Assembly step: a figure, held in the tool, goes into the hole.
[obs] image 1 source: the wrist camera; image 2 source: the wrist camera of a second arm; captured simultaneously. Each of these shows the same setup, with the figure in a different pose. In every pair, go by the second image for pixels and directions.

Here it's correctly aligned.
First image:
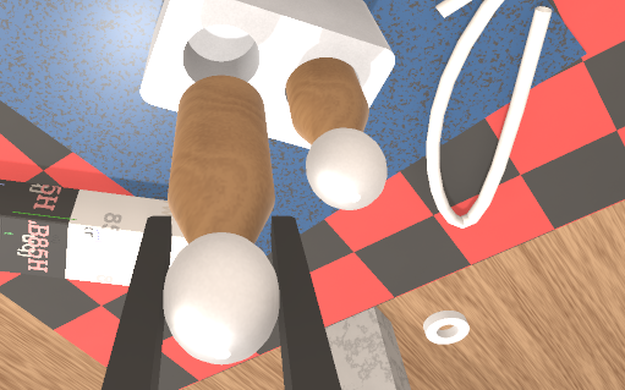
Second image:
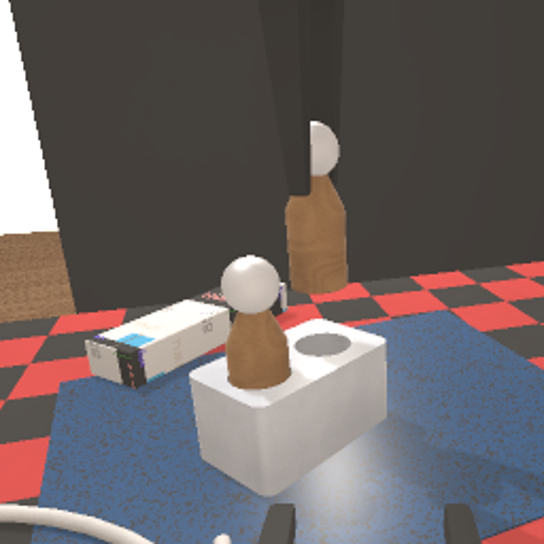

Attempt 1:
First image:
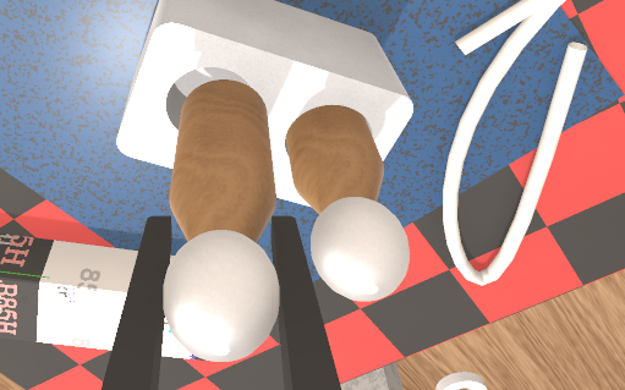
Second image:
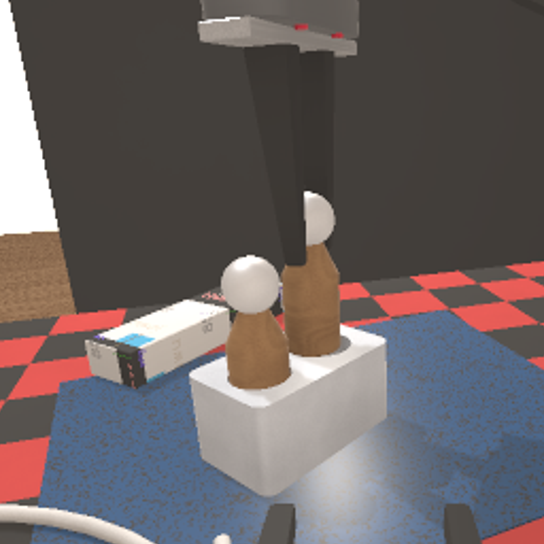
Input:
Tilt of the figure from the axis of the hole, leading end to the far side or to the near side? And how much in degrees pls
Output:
0°
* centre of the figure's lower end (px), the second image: [313, 345]
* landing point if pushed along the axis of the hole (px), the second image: [313, 346]
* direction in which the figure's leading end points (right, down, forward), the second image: [0.00, 0.94, 0.33]

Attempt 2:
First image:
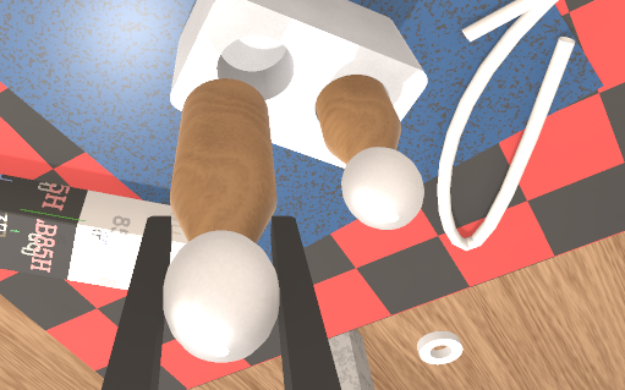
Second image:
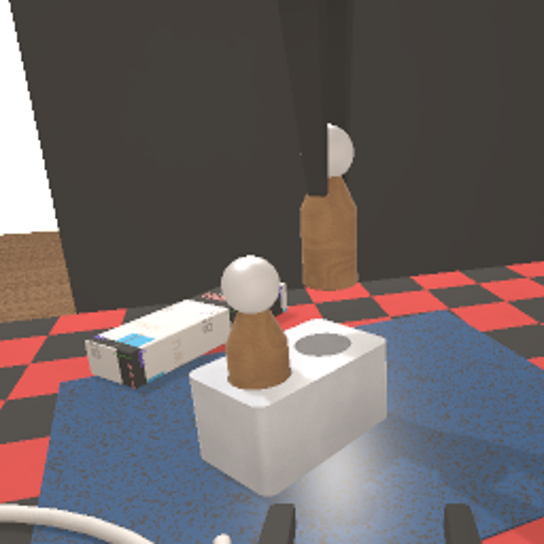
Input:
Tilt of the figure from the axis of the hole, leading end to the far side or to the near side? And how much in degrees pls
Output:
0°
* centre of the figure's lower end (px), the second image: [330, 282]
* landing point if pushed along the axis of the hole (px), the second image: [333, 335]
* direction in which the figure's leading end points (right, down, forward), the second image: [0.00, 0.94, 0.33]

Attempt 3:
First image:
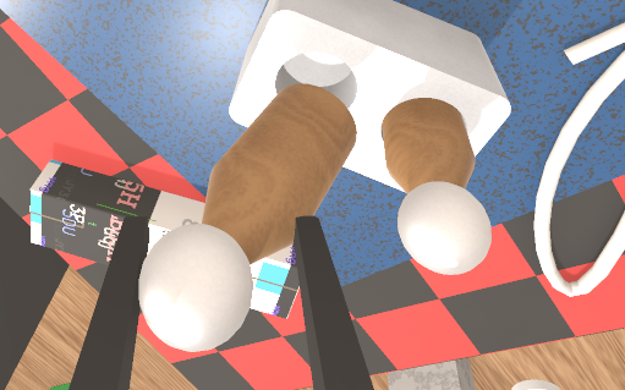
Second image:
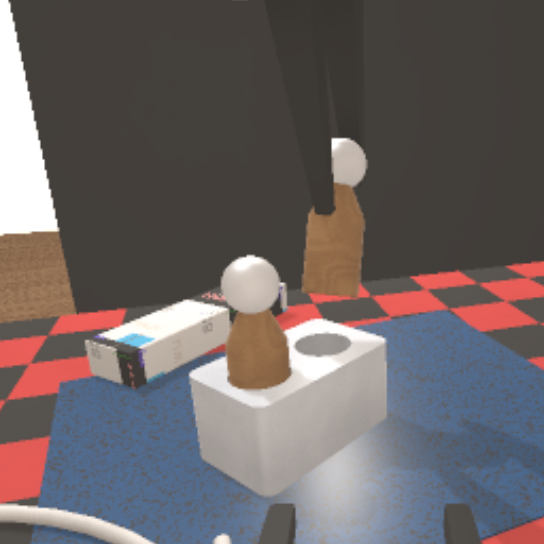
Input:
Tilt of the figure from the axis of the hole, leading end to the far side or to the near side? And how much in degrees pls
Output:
near side, 19°
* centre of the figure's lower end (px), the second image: [330, 295]
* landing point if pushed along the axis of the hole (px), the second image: [332, 345]
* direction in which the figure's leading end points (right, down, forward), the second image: [-0.08, 1.00, 0.00]
